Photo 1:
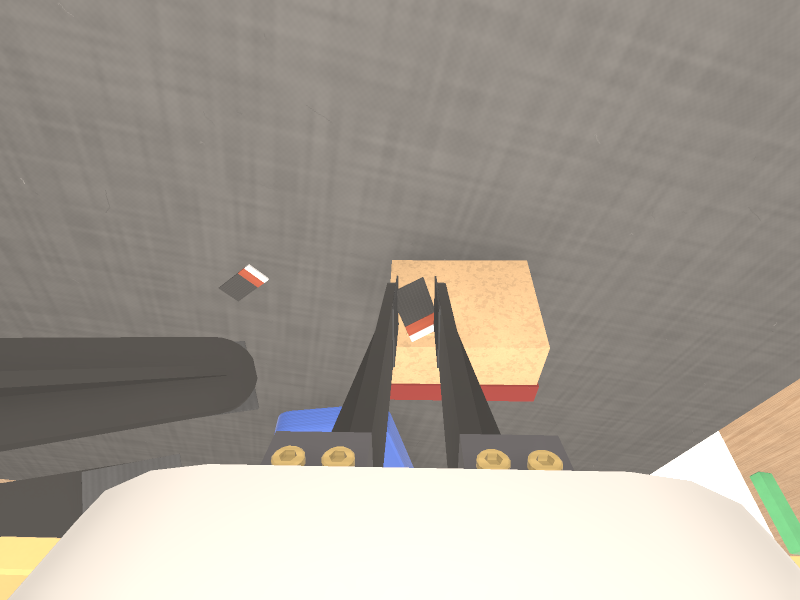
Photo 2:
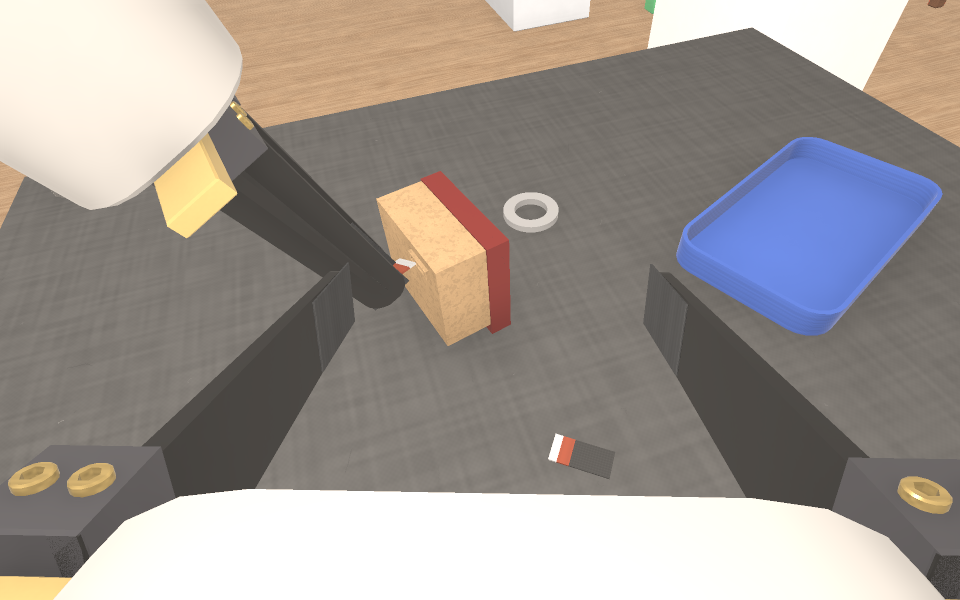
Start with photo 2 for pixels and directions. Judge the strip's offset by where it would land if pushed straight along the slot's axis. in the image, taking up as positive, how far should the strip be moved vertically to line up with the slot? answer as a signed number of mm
-3.8 mm
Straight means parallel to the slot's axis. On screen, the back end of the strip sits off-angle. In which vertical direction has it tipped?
Down
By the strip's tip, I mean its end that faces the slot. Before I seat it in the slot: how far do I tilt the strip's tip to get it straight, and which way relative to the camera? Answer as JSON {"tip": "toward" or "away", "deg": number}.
{"tip": "toward", "deg": 11}
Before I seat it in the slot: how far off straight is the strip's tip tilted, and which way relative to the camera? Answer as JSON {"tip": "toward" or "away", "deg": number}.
{"tip": "away", "deg": 11}
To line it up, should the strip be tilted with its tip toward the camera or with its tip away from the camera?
Tilt it 11° with its tip toward the camera.
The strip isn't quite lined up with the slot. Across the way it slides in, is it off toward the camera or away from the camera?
toward
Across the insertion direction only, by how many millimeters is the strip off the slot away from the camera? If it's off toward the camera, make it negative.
-5.4 mm
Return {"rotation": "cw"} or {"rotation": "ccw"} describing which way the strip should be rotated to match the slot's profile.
{"rotation": "cw"}
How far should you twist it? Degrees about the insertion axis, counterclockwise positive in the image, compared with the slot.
-22
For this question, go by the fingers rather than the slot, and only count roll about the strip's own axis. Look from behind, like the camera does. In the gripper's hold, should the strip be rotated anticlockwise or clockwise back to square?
It should be rotated clockwise by 22 degrees.
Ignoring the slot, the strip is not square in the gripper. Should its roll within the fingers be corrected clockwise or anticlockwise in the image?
Clockwise
